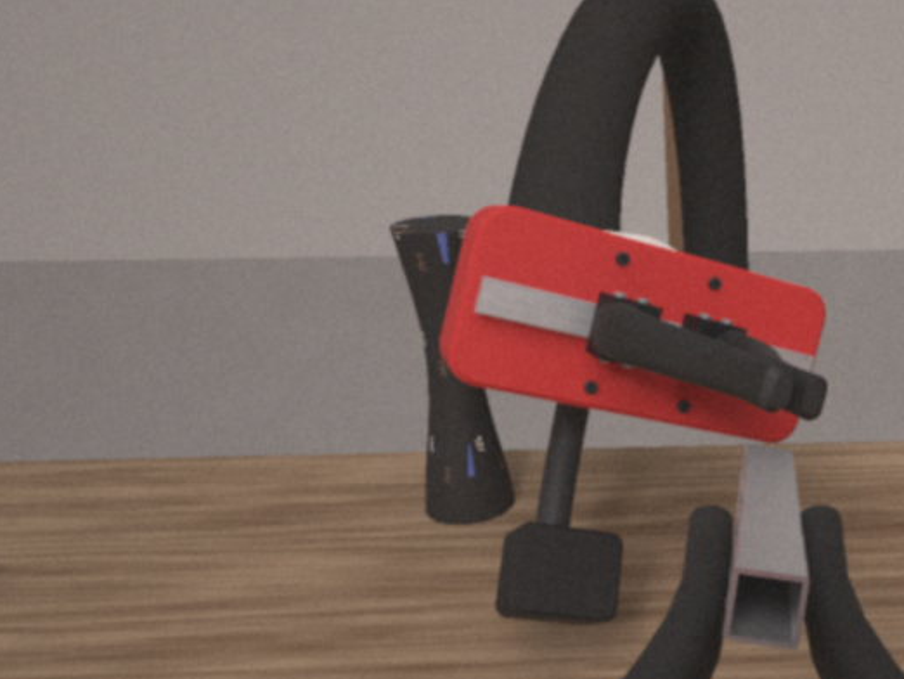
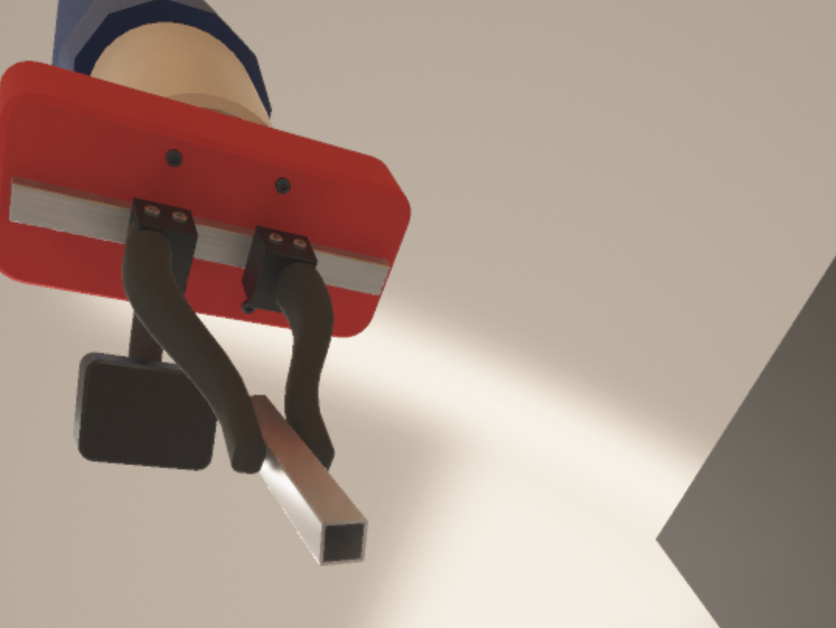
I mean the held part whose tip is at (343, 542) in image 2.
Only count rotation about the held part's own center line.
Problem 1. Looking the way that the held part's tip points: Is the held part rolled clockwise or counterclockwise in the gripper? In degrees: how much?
8.7 degrees clockwise
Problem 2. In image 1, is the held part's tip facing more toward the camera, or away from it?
Away
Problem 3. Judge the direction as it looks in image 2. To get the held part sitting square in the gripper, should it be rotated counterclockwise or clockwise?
Clockwise
